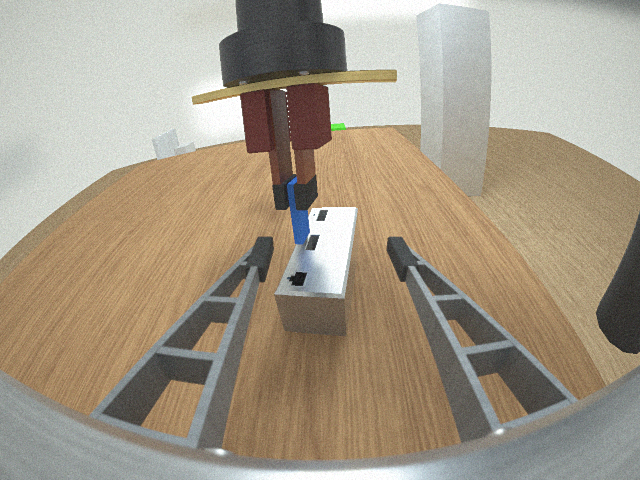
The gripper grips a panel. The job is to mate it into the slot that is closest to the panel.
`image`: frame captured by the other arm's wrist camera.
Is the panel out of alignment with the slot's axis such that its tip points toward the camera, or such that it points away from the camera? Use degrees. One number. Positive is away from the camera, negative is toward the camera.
-5

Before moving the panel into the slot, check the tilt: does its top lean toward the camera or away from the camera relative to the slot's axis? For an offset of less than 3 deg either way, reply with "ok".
Away

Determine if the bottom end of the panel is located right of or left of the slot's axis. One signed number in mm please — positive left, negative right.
6.2

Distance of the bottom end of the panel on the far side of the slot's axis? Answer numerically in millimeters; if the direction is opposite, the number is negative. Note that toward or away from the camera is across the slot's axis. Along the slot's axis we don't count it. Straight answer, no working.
1.7

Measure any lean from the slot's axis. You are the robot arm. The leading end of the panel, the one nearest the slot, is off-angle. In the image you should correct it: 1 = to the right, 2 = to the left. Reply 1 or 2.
1

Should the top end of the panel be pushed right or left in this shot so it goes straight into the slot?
Left.
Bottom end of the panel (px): [302, 238]
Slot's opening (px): [312, 242]
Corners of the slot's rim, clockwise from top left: [310, 234], [319, 234], [314, 249], [305, 249]
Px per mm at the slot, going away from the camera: 0.8
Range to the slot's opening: 19.4 cm
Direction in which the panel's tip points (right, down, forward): [0.09, 0.88, 0.47]
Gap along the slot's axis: 3.1 mm
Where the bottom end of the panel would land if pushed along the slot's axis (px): [303, 242]
